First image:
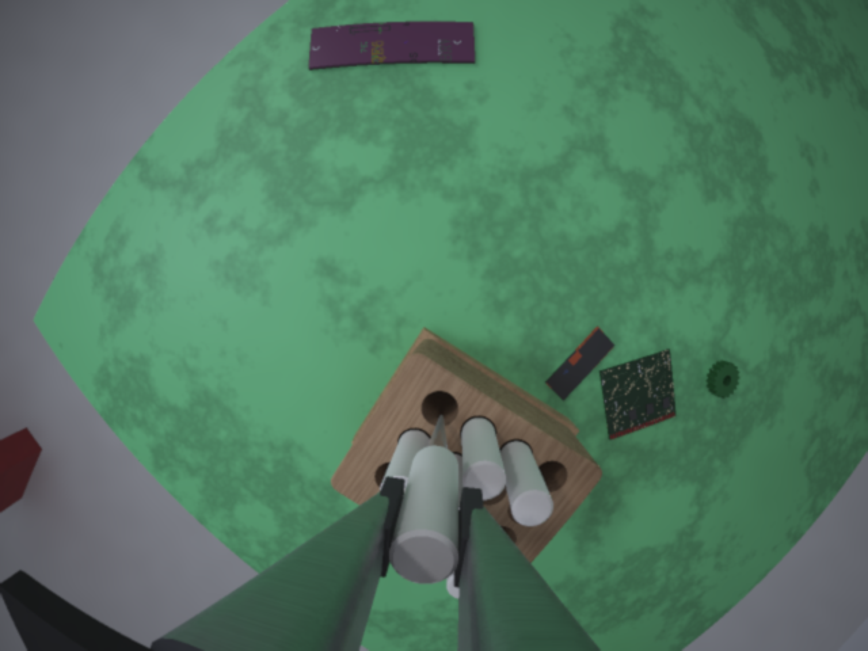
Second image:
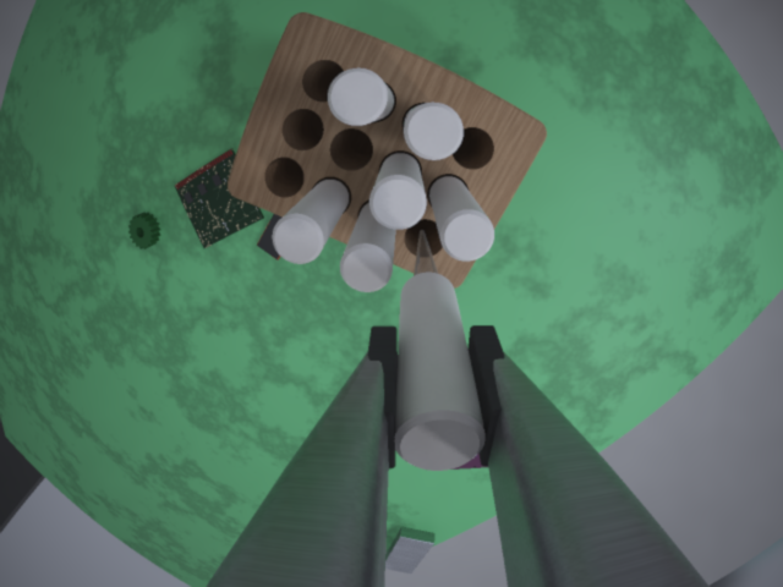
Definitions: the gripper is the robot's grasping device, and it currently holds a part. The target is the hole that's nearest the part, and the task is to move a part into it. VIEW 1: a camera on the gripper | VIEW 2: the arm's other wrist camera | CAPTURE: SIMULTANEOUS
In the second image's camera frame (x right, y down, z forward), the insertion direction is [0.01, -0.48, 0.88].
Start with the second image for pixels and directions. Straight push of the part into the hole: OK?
Not yet. Shift the part 3 mm away from the viewer. Then push it straight in.
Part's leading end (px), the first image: [441, 417]
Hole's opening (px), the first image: [439, 408]
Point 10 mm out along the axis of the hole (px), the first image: [438, 415]
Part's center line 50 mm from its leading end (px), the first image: [436, 460]
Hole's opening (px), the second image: [424, 238]
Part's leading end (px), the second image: [421, 232]
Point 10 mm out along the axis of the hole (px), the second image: [425, 247]
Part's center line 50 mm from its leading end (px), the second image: [427, 288]
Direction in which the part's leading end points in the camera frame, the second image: [0.02, -0.47, 0.88]
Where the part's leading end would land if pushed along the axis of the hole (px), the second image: [421, 231]
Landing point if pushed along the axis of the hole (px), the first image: [441, 416]
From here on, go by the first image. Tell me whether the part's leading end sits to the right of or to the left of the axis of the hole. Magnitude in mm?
Right, 1 mm
